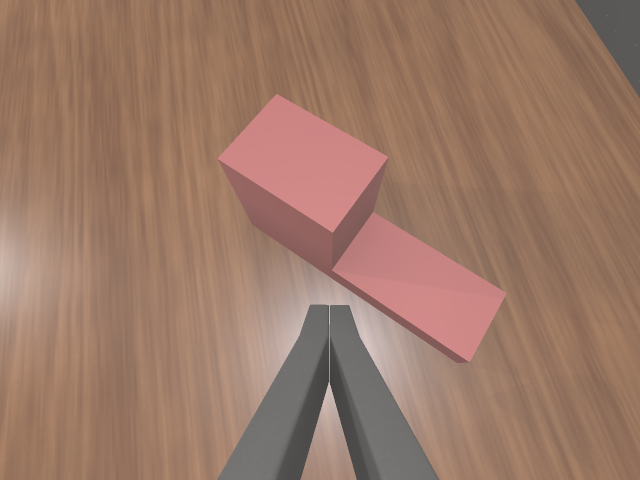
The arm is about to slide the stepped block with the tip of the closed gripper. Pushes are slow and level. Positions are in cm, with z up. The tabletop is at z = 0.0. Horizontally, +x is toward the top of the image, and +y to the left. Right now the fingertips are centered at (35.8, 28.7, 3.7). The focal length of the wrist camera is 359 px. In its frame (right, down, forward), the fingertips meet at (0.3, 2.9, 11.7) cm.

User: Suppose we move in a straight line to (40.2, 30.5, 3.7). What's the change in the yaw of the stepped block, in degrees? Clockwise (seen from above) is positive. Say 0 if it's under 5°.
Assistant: 11

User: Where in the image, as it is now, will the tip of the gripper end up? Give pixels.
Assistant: (278, 208)

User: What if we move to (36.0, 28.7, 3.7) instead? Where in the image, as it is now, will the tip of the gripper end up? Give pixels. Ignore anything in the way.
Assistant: (329, 324)
